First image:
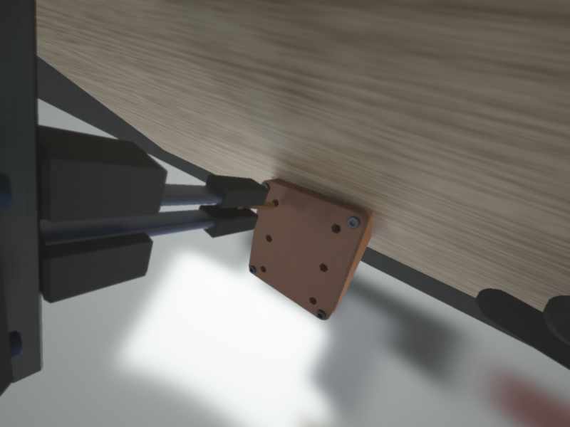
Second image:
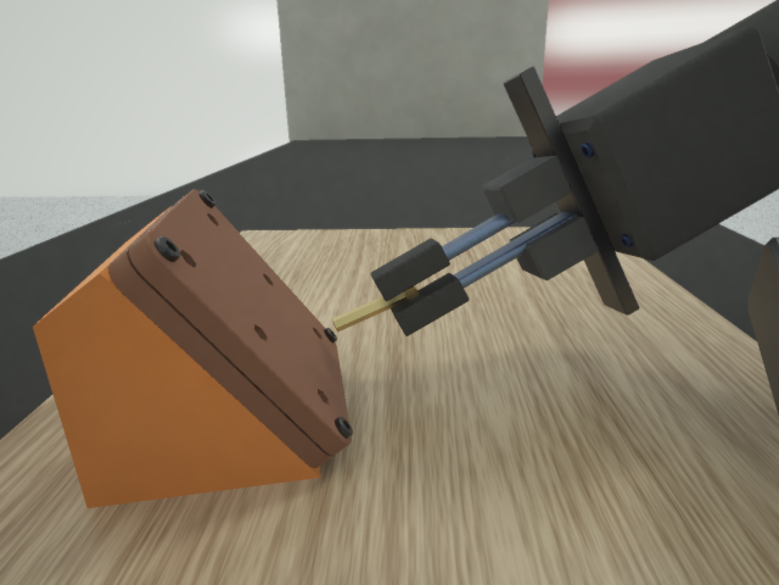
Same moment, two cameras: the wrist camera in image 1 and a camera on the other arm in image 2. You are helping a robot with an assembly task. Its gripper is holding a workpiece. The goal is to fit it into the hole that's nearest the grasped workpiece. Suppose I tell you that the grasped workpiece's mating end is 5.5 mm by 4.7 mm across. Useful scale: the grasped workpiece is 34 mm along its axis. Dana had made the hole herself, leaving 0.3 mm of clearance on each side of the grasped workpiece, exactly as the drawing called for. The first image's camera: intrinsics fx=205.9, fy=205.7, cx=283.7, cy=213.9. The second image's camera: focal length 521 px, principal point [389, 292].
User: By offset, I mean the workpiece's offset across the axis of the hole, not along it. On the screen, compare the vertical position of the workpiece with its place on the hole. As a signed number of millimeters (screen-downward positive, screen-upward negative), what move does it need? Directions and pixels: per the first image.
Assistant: -1.3 mm
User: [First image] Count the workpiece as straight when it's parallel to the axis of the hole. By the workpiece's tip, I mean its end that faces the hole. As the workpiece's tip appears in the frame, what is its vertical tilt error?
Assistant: Tip tilted down
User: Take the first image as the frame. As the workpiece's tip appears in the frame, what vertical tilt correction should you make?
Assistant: Tip tilted up
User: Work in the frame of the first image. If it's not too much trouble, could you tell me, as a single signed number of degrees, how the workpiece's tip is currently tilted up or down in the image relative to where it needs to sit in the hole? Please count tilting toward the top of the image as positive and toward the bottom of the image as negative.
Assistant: -13.0°
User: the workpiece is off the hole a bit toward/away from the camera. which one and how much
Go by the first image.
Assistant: toward, 2.7 mm
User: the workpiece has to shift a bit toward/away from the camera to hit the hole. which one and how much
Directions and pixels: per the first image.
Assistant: away, 2.7 mm
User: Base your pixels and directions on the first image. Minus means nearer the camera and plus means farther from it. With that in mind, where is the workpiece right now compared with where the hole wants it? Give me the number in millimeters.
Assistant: -2.7 mm
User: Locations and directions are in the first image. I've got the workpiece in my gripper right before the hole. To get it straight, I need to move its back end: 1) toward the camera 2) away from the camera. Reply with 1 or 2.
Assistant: 2
